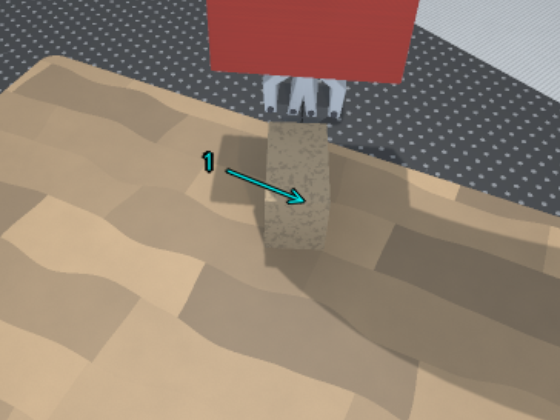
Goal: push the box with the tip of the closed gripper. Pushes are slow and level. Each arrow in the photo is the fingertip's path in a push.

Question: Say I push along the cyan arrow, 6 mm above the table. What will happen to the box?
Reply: It slides, and turns clockwise by about 25° (seen from above).
